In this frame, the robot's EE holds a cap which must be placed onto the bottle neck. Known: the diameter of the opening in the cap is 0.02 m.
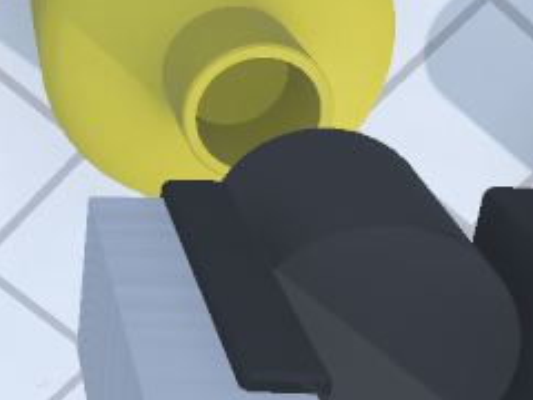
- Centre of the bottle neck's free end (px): (258, 115)
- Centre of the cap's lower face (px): (316, 227)
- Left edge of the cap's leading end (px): (206, 220)
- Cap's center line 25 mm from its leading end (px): (373, 339)
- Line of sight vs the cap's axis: 26.5°
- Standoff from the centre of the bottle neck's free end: 22 mm
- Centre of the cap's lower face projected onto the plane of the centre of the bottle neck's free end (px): (269, 151)
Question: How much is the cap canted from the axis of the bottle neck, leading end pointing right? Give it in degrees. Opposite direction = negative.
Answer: 4.4
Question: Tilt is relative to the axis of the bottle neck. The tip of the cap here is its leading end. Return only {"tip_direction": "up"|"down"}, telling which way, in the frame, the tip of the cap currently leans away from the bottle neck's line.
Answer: {"tip_direction": "down"}
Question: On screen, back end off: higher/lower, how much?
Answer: Higher, 2.6°
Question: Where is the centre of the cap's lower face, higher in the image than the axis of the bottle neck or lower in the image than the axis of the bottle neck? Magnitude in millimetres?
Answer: Lower, 5 mm
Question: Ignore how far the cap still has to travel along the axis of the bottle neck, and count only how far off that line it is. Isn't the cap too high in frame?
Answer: No
